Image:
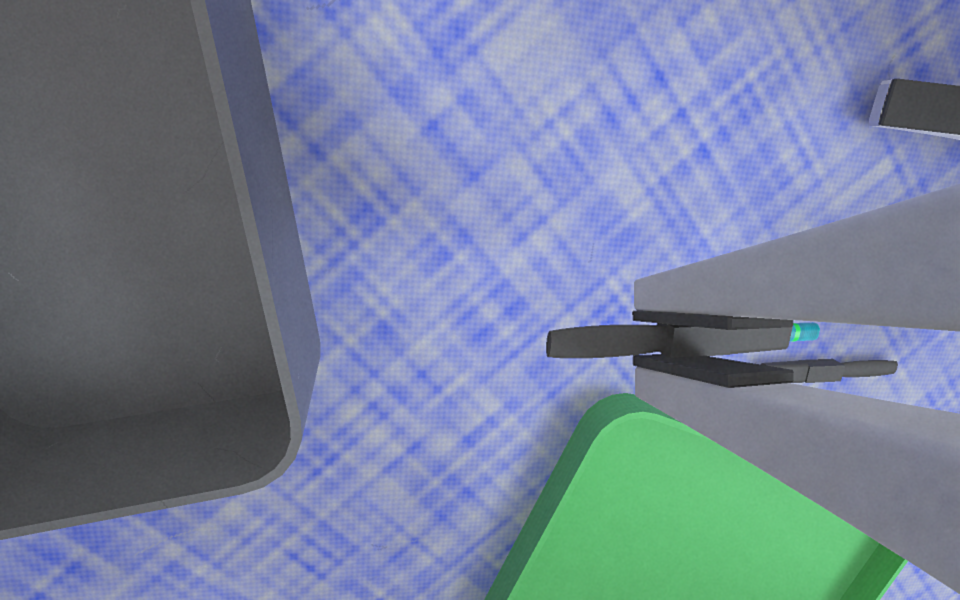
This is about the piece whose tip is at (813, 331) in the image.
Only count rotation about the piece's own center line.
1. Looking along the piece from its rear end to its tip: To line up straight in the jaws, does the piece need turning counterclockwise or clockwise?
counterclockwise
